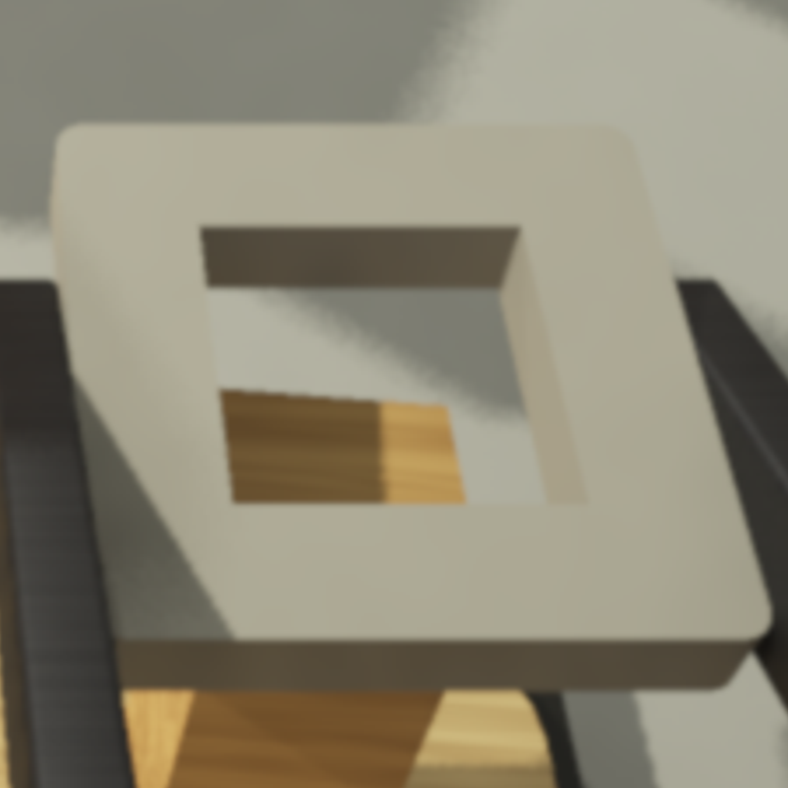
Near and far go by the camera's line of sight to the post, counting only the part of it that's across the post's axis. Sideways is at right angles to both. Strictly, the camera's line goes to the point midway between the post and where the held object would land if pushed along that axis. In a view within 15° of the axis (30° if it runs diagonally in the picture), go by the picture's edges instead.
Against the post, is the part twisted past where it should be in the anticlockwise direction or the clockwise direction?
anticlockwise
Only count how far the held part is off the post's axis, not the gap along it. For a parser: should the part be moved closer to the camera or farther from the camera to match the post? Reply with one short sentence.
It should be moved closer to the camera.
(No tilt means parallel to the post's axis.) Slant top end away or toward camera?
away
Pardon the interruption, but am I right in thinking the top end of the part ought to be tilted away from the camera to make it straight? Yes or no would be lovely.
Yes
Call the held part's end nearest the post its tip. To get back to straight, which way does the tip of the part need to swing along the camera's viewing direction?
Toward the camera
